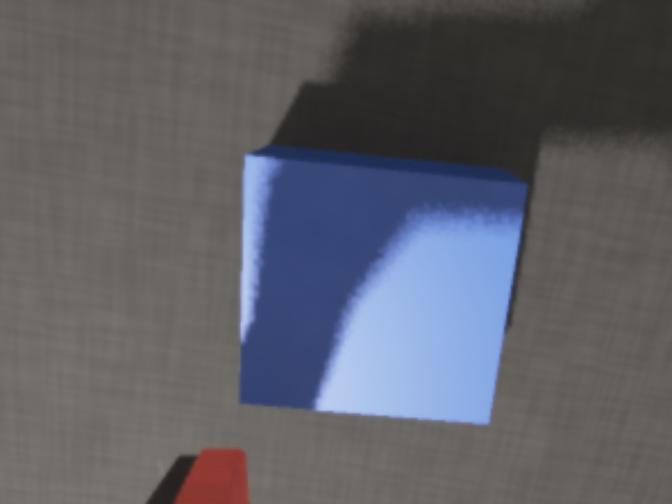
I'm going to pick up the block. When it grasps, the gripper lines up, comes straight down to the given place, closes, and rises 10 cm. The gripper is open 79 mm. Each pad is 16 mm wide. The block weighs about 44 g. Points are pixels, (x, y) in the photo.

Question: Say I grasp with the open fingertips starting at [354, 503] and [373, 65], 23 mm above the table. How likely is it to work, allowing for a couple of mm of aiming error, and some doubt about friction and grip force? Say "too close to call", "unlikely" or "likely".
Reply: too close to call
